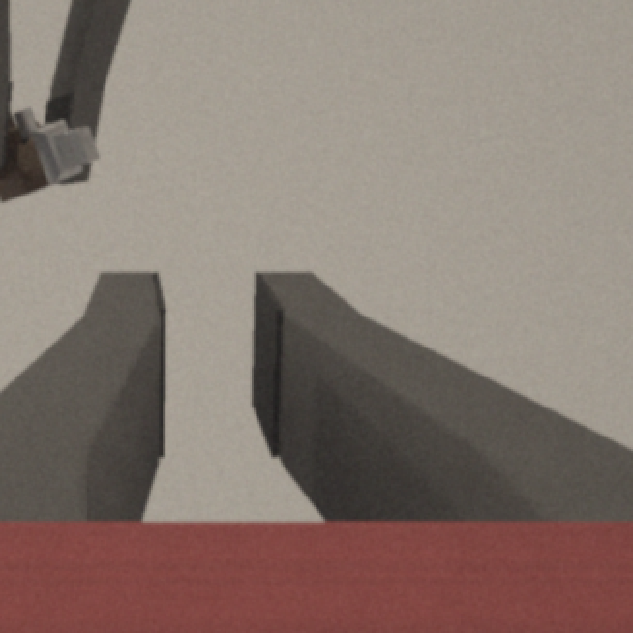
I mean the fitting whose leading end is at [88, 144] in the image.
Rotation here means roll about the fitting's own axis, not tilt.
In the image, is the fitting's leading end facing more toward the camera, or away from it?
Toward
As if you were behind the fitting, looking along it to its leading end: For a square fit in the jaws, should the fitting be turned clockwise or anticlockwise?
Anticlockwise
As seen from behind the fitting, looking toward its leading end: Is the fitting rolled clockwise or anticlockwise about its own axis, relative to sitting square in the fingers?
Clockwise
